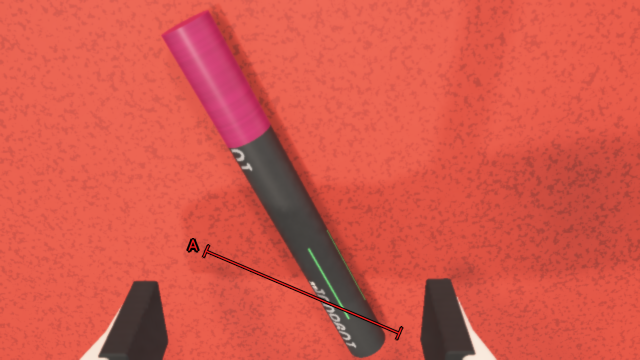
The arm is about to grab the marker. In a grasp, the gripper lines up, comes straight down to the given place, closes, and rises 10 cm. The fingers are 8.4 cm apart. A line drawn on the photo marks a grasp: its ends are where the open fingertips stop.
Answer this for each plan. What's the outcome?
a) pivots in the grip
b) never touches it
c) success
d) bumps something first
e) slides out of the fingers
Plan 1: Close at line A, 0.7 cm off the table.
c
